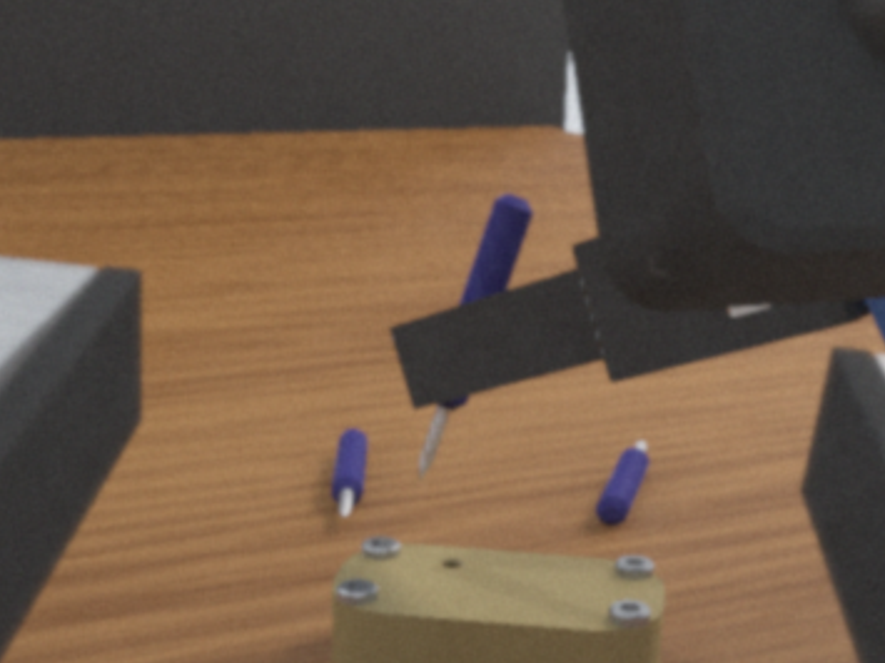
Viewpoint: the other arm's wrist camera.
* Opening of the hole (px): (451, 563)
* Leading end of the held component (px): (419, 479)
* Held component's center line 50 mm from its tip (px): (512, 210)
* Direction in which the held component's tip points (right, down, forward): [-0.33, 0.93, 0.16]
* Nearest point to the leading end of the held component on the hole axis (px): (453, 489)
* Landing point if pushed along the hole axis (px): (418, 552)
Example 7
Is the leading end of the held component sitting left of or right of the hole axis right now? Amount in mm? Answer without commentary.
Left, 6 mm
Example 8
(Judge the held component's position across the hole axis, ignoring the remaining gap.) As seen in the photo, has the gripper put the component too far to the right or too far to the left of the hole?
It has put it too far to the left.
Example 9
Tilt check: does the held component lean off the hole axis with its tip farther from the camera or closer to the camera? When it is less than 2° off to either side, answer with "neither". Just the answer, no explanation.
Closer
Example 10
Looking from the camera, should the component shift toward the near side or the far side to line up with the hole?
Near side
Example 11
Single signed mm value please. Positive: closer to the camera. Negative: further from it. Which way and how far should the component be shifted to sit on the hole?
5
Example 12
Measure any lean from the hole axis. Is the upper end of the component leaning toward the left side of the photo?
No
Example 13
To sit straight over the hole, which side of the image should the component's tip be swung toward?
Right
